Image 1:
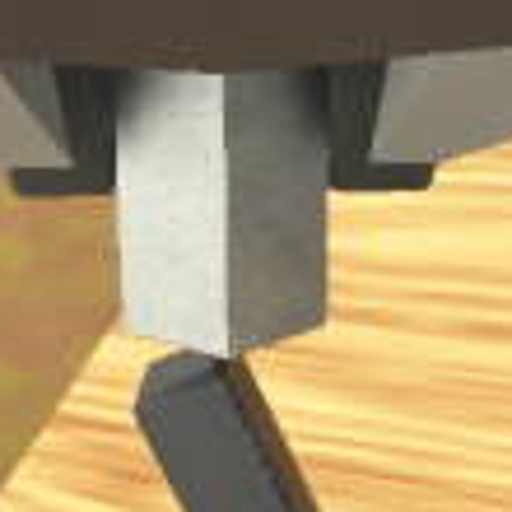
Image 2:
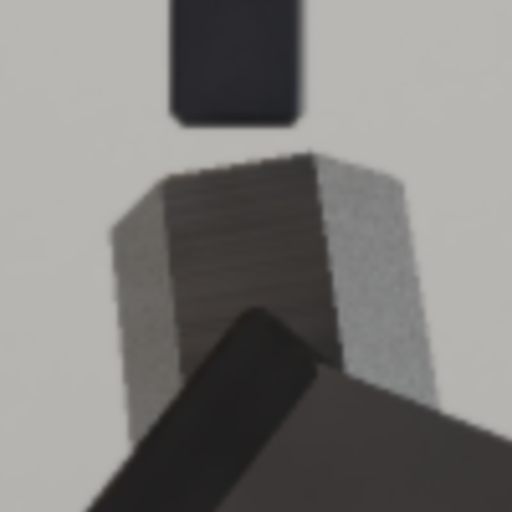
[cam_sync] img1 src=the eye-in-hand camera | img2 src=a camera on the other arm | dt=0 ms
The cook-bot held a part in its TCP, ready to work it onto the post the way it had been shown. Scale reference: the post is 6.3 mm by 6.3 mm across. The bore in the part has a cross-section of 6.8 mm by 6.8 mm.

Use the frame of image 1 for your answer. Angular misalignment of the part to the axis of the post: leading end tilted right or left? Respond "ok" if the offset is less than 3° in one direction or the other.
left

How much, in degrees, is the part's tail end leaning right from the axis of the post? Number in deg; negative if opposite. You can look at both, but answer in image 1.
22

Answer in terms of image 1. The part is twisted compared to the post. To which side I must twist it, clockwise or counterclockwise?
Clockwise

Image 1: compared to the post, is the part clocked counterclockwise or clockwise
counterclockwise

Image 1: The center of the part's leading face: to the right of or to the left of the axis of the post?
right

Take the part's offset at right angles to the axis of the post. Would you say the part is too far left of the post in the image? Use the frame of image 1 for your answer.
No

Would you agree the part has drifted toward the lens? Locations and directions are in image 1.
Yes

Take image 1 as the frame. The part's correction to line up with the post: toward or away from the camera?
Away

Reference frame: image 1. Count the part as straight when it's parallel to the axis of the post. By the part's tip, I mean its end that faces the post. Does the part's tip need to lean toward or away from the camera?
It needs to lean toward the camera.
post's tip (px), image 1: (179, 365)
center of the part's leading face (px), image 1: (223, 303)
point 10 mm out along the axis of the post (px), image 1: (107, 224)
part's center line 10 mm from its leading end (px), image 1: (221, 152)
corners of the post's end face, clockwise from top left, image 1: (147, 362), (222, 332), (213, 368), (134, 398)
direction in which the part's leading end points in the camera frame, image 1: [0.01, 0.88, 0.47]
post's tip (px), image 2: (237, 121)
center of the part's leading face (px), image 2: (254, 198)
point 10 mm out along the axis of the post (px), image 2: (237, 334)
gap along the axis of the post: 2.9 mm
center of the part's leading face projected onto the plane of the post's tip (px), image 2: (254, 133)
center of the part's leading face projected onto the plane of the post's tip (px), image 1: (244, 345)

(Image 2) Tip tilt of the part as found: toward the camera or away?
As found, the tip is tilted 25° away from the camera.
